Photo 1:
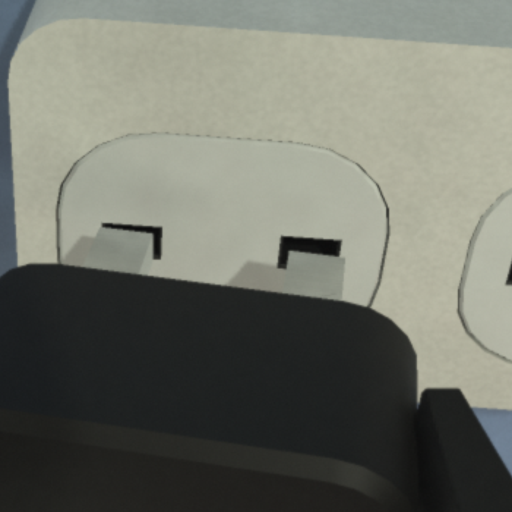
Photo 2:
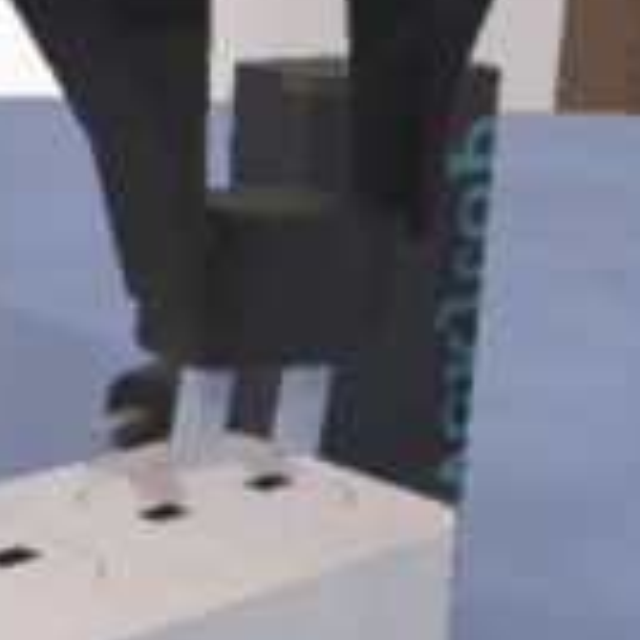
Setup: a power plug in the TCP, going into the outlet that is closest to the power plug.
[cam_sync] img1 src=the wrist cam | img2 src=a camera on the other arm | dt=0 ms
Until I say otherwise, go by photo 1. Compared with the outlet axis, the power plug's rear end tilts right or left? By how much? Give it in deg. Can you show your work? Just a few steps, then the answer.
Leading end at x=220, y=253
30 mm back along its center line: x=170, y=451
If it were straight, that would be at x=209, y=466
The difference has a component of 40.0 px left
At about 11.01 px/mm, that's 40.0 / 11.01 = 3.6 mm
Its rear end leans asin(3.6 / 30) = 7° that way, so its leading end points right
So: Left, 7°
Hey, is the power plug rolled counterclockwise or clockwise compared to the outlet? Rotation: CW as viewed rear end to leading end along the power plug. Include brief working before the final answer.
Across its leading end, its midline runs from x=101, y=238 to x=343, y=269
Matched to the outlet, that would run from x=101, y=235 to x=343, y=272
So it's rolled about 2° counterclockwise
So: Counterclockwise
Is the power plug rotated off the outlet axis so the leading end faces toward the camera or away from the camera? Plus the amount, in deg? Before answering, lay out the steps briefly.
If it were straight, the power plug would be seen about 40° from end-on
It's seen about 38° from end-on
Its rear end leans 40 - 38 = 2° toward the camera, so its leading end points away from the camera
So: Away, 2°
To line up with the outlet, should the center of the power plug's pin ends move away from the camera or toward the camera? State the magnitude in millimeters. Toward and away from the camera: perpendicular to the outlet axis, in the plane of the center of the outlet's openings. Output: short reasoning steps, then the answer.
Photo 1: leading end at x=220, y=253, outlet at x=220, y=247
Photo 2: leading end at x=244, y=459, outlet at x=217, y=497
Let g be the gap along the axis, d the offset away from photo 1's camera, and s the offset to the right in photo 1
s ≈ 0.1 mm
In photo 1 it looks 0.7 mm out along the axis: 0.63 g + 0.77 d = 0.7
In photo 2 it looks 5.7 mm out along the axis: 0.94 g + 0.23 d - 0.24 s = 5.7
Solving: g = 7.3 mm, d = -5.1 mm
So: Away, 5.1 mm
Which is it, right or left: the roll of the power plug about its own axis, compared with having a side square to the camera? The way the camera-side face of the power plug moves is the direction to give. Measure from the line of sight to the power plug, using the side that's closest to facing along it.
Left
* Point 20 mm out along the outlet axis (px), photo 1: x=213, y=366
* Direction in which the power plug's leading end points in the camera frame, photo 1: [0.17, -0.48, 0.86]
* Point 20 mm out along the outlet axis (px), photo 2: x=223, y=367
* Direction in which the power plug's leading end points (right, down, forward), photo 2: [-0.17, 0.94, 0.30]
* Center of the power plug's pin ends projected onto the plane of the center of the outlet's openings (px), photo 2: x=241, y=506
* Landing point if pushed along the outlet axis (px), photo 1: x=222, y=215
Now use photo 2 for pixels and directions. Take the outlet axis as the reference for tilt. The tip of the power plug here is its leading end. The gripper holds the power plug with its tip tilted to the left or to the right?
The tip is tilted to the left.
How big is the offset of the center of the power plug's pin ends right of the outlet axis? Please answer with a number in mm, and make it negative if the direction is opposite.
3.7
